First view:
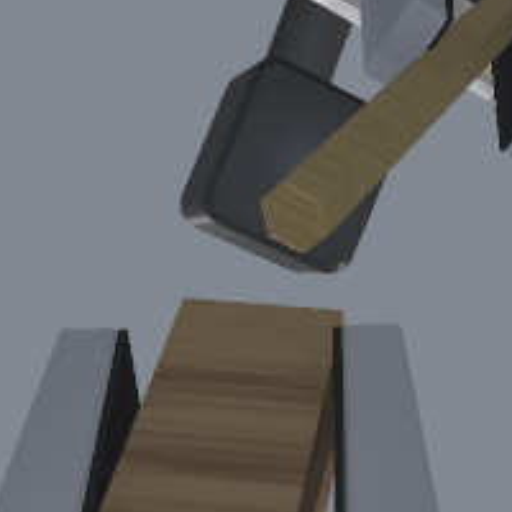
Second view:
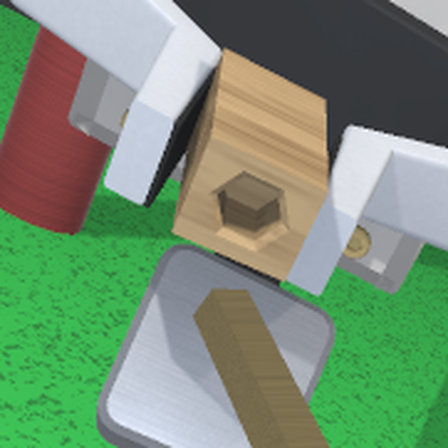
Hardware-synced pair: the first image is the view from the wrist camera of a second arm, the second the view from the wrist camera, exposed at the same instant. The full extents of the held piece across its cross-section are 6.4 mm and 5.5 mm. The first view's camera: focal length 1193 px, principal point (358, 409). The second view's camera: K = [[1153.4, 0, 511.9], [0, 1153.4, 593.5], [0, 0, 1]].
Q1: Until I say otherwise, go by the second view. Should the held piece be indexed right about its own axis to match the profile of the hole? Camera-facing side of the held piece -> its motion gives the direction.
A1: Yes
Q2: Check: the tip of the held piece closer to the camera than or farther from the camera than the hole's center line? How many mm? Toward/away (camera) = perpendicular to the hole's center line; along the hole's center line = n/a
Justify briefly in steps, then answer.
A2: The second view: tip at (226, 314), hole at (249, 212)
The first view: tip at (292, 219), hole at (266, 360)
Let g be the gap along the axis, d the offset away from the second view's camera, and s the offset to the right in the second view
s ≈ -1.3 mm
In the second view it looks 9.2 mm out along the axis: 0.43 g + 0.9 d + 0.01 s = 9.2
In the first view it looks 11.4 mm out along the axis: 0.67 g + 0.75 d - 0.02 s = 11.4
Solving: g = 11.9 mm, d = 4.6 mm
=> 4.6 mm farther
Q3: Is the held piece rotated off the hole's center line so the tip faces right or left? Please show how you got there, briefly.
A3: Tip at (226, 314)
20 mm back along its center line: (287, 439)
If it were straight, that would be at (213, 441)
The difference has a component of 72.7 px right
At about 12.8 px/mm, that's 72.7 / 12.8 = 5.7 mm
Its back end leans asin(5.7 / 20) = 17° that way, so its tip points left
=> Left
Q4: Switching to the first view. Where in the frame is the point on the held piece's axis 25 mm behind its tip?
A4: (404, 109)
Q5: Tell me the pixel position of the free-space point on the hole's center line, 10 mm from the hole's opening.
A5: (289, 282)
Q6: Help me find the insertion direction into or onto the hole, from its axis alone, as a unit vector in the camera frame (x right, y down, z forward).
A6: [-0.13, 0.67, -0.73]
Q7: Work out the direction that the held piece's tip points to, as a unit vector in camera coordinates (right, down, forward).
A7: [-0.39, 0.54, -0.75]
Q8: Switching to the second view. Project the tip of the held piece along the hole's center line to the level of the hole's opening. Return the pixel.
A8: (232, 252)
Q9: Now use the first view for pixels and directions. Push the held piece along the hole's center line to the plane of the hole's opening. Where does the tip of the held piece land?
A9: (264, 311)
